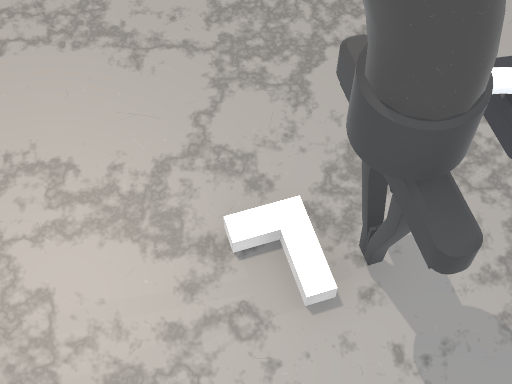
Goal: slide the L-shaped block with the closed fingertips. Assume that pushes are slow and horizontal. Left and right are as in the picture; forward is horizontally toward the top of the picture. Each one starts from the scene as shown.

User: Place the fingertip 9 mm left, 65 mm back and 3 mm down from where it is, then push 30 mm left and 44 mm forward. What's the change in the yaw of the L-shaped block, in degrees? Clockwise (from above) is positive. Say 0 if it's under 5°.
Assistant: 0

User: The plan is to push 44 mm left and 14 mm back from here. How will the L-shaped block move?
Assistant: It slides, and turns clockwise by about 20° (seen from above).

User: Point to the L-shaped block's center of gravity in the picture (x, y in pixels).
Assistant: (286, 242)

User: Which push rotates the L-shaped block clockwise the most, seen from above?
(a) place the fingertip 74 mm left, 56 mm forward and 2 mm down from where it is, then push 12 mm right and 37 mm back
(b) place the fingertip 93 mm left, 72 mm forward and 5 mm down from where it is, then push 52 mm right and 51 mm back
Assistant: (b)

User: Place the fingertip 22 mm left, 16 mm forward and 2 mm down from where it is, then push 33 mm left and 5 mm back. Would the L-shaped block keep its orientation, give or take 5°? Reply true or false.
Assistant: true

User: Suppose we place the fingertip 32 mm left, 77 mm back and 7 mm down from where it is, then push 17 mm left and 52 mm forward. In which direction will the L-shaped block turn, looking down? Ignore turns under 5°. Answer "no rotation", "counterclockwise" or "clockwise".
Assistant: no rotation

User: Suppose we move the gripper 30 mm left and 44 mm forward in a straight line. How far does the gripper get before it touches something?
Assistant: All the way

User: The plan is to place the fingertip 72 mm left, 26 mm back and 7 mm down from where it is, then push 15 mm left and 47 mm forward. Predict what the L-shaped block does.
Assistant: It slides, and turns clockwise by about 25° (seen from above).

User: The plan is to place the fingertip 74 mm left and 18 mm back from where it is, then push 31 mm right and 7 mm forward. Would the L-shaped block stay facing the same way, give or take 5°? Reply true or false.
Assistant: false

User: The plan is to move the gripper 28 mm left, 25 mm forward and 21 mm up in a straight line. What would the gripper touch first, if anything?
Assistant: Nothing

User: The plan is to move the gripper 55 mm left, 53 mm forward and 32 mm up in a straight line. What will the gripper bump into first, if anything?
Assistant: Nothing

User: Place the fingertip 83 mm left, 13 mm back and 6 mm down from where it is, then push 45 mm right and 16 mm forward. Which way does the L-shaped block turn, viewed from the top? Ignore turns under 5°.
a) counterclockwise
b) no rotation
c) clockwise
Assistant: a

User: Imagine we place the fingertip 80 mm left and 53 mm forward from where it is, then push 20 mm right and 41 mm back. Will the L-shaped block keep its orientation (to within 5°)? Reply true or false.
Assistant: true

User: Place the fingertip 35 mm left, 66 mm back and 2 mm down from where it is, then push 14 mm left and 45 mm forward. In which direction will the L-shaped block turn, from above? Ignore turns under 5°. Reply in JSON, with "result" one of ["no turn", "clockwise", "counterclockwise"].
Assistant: {"result": "no turn"}

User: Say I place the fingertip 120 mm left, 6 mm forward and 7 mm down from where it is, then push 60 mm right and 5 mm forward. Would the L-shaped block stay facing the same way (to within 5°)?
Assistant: Yes
